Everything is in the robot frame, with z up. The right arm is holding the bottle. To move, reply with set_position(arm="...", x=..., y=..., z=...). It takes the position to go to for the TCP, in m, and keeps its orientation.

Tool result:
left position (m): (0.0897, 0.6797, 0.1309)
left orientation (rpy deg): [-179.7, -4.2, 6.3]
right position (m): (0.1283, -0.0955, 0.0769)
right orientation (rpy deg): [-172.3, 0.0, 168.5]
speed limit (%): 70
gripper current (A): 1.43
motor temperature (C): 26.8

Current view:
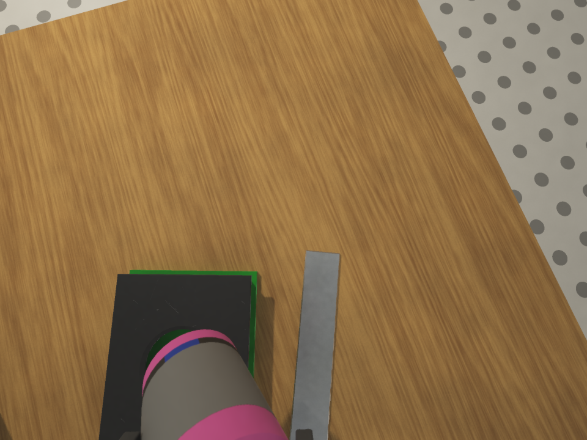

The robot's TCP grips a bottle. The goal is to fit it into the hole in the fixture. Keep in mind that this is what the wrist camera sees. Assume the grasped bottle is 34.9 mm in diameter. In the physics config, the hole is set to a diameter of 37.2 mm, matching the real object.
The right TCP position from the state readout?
(0.1283, -0.0955, 0.0769)

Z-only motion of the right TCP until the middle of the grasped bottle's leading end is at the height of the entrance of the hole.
set_position(arm="right", x=0.1283, y=-0.0955, z=0.0464)

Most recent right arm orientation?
[-172.3, 0.0, 168.5]
